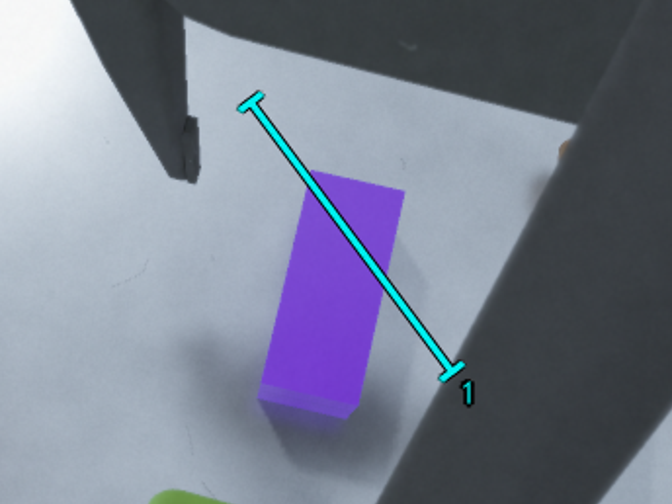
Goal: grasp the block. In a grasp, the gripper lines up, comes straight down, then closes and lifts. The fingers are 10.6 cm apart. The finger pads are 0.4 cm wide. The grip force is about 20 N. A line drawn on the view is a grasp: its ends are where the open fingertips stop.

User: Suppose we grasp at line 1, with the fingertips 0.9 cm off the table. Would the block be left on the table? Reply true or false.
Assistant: true
